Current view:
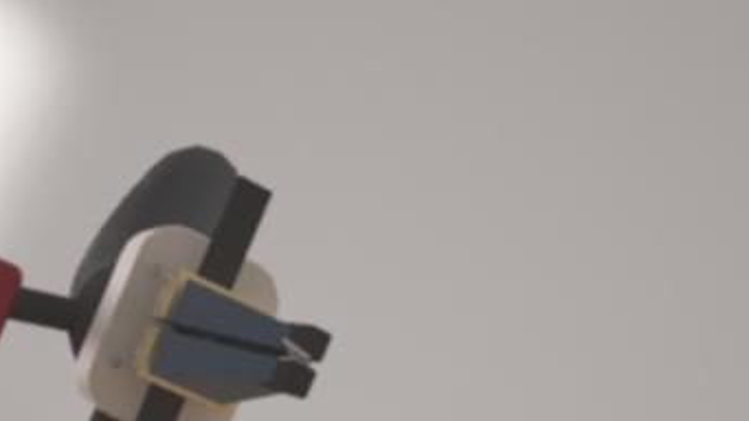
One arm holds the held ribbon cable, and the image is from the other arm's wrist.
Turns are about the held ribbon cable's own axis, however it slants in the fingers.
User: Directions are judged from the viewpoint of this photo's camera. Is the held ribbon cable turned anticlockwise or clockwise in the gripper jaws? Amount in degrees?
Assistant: Clockwise, 13.3 degrees
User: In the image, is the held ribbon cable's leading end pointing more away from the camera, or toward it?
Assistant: Toward
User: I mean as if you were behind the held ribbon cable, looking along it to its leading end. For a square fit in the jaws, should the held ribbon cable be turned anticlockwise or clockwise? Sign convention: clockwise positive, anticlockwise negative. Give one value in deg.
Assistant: +13.3
